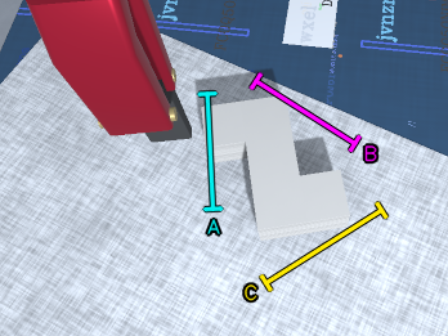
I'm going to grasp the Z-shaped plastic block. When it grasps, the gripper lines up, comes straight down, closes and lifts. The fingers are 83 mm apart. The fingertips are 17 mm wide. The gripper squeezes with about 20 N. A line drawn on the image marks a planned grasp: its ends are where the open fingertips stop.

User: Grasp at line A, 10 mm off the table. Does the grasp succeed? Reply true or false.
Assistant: true
